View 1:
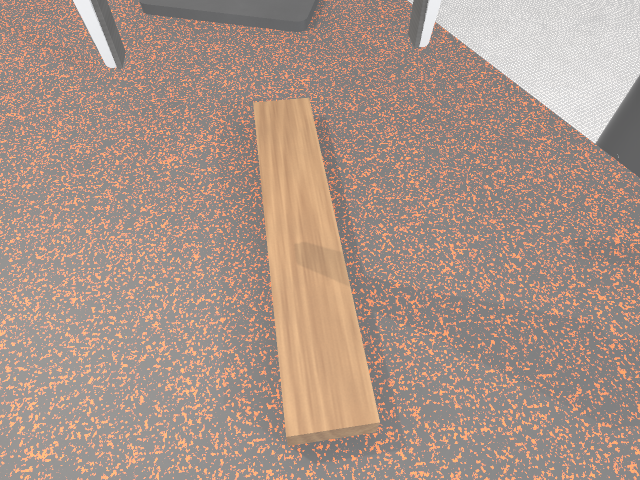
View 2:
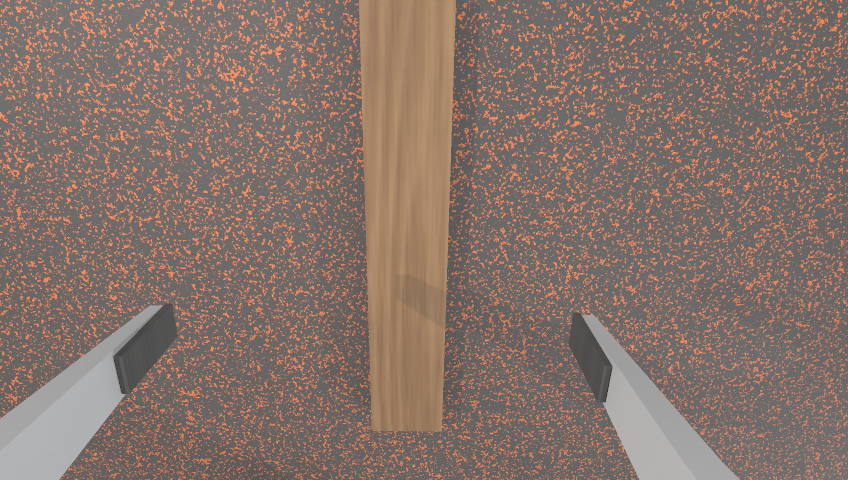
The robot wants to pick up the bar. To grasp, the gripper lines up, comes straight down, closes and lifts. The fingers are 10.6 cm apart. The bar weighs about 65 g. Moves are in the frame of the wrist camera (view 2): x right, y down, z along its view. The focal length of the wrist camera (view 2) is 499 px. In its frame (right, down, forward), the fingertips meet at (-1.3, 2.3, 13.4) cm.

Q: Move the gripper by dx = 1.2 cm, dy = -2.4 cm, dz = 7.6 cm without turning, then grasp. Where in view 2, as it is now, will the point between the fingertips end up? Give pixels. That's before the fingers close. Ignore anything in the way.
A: (420, 235)

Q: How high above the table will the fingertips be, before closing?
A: 2.2 cm

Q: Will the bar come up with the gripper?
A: No.

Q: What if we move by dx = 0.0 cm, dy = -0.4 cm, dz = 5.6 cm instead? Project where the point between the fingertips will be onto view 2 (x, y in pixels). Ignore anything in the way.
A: (389, 289)

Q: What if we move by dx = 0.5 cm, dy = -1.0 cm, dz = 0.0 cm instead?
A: (393, 285)

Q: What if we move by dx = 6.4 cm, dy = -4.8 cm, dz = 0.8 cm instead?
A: (602, 150)

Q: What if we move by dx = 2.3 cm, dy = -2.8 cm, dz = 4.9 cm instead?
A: (449, 224)

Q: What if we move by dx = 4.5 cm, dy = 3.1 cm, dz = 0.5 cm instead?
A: (536, 432)

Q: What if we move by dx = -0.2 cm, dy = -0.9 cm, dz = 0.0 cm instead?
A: (367, 289)

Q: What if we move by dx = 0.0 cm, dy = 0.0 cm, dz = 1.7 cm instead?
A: (380, 314)

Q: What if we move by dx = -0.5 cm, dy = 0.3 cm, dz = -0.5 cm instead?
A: (354, 337)
